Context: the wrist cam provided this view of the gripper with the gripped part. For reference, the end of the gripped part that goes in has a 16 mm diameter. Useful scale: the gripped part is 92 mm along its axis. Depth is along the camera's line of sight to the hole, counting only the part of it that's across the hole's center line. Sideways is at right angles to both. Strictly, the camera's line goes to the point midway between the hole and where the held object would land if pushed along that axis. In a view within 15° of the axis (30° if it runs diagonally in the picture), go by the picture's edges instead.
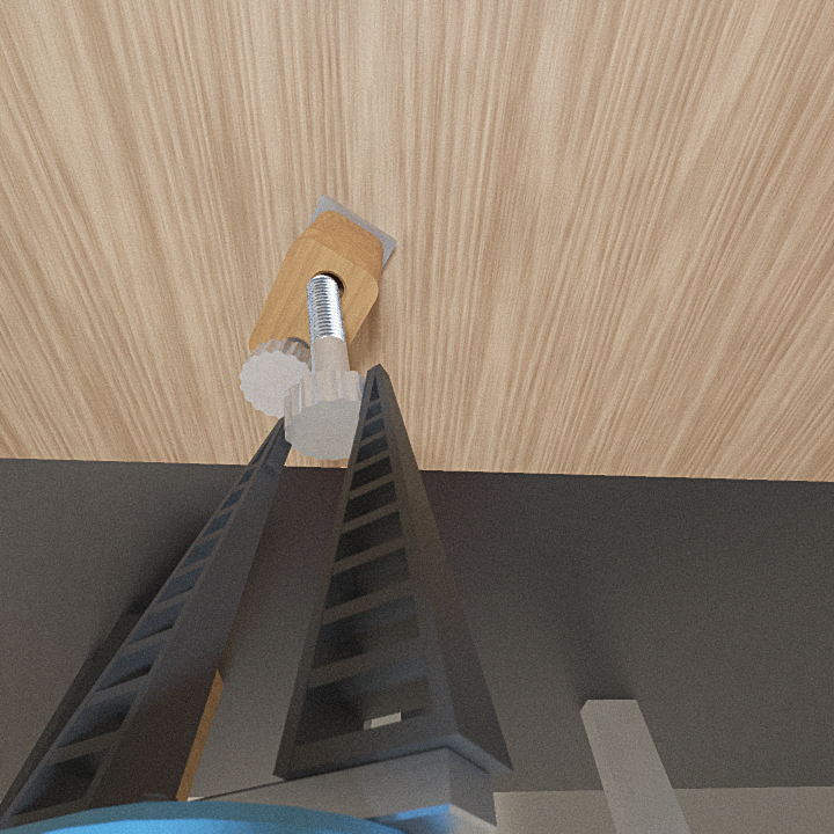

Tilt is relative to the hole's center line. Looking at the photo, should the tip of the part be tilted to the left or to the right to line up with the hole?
To the right.
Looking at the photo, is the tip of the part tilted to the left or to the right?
To the left.
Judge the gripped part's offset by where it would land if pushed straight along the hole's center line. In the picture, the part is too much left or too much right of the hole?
Too much left
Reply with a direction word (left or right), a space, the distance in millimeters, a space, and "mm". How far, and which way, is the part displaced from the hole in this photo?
left 3 mm
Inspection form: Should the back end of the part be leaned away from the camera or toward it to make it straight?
The back end should be leaned 10° toward the camera.
